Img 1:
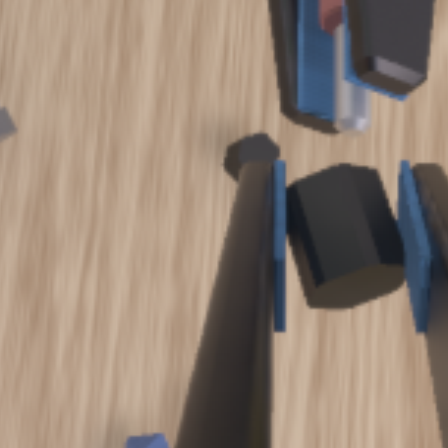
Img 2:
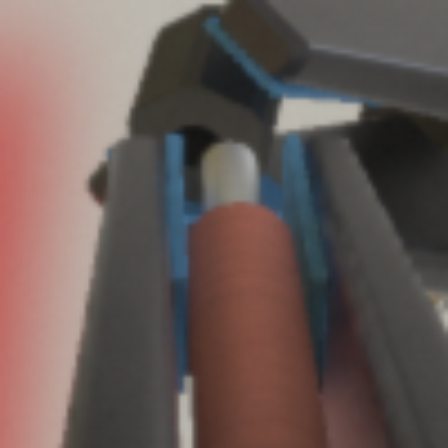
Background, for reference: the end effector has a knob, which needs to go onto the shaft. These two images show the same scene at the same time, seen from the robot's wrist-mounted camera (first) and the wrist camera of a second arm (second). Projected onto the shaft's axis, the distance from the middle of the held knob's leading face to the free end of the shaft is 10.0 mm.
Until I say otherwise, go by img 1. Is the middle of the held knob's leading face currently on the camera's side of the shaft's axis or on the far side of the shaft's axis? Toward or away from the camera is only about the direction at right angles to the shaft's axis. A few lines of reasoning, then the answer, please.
Img 1: leading end at x=328, y=188, shaft at x=352, y=133
Img 2: leading end at x=196, y=147, shaft at x=228, y=161
Let g be the gap along the axis, d the offset away from img 1's camera, and s the offset to the right in img 1
s ≈ -4.2 mm
In img 1 it looks 9.4 mm out along the axis: 0.9 g + 0.44 d + 0.01 s = 9.4
In img 2 it looks -3.7 mm across the axis (right is positive): -0.7 d + 0.71 s = -3.7
Solving: g = 10.0 mm, d = 1.0 mm
Answer: far side
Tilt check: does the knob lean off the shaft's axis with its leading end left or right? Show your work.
Leading end at x=328, y=188
10 mm back along its center line: x=344, y=241
If it were straight, that would be at x=328, y=244
The difference has a component of 16.9 px right
At about 6.0 px/mm, that's 16.9 / 6.0 = 2.8 mm
Its tail end leans asin(2.8 / 10) = 16° that way, so its leading end points left
Answer: left
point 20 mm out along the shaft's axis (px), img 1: x=353, y=241
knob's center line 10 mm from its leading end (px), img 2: x=209, y=100
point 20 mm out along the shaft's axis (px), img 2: x=220, y=94
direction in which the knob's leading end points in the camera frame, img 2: [-0.19, 0.61, -0.77]
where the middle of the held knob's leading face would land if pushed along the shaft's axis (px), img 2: x=198, y=182
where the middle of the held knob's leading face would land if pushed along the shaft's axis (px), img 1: x=328, y=135
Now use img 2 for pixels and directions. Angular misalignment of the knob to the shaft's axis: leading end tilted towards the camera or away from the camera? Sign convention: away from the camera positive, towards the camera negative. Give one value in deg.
11
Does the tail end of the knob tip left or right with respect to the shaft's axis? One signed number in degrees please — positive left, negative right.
-12
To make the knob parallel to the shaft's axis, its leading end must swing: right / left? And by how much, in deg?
12° right
